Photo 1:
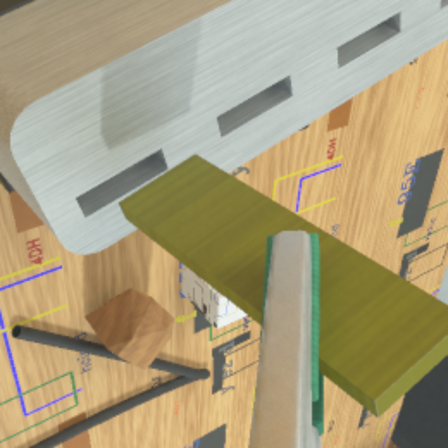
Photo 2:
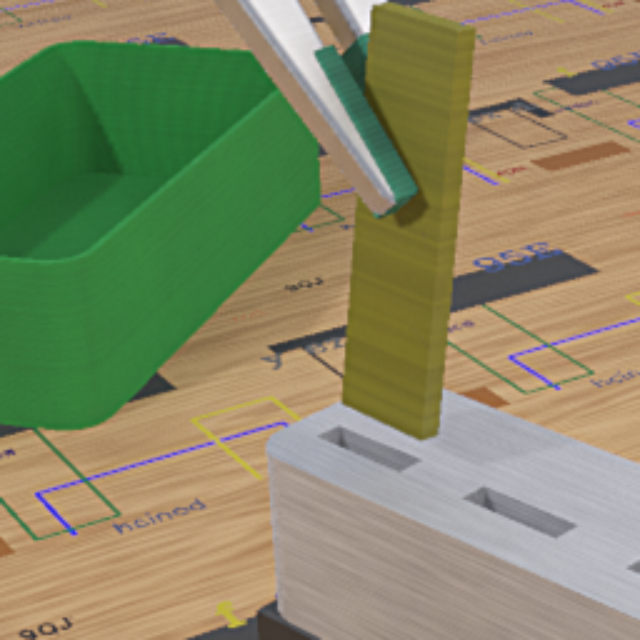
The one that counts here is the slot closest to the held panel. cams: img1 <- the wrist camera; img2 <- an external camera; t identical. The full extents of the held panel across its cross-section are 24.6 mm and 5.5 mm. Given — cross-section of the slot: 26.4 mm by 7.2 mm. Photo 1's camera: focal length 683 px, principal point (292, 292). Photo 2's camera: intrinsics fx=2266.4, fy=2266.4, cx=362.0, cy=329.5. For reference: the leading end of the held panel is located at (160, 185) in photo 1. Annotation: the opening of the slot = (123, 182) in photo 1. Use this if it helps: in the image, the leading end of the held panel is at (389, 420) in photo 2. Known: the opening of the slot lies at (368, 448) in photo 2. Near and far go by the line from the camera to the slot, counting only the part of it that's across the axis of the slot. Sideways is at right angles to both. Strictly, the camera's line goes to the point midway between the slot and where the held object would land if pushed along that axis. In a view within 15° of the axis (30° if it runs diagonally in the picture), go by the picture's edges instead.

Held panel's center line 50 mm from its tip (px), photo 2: (407, 201)
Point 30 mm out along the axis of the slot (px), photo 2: (362, 324)
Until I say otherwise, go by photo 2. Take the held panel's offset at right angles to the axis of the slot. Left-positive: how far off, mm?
-4.8 mm
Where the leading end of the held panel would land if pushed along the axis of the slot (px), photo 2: (390, 456)
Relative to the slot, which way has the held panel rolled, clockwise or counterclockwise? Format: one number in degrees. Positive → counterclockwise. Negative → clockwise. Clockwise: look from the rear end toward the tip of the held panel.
0
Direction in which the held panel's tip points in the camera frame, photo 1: [-0.65, -0.46, 0.61]
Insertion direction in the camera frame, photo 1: [-0.63, -0.57, 0.53]
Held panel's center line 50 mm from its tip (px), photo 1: (283, 269)
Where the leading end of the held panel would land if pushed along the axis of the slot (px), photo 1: (143, 169)
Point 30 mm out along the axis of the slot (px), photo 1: (185, 242)
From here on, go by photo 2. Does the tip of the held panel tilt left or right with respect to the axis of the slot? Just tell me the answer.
Left
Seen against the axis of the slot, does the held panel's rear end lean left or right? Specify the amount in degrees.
Right, 7°
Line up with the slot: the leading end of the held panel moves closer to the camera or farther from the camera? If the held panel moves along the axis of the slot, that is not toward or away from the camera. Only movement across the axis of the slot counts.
Farther
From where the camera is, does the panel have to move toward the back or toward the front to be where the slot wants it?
back
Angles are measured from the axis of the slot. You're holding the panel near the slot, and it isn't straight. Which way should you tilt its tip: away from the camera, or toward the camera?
away
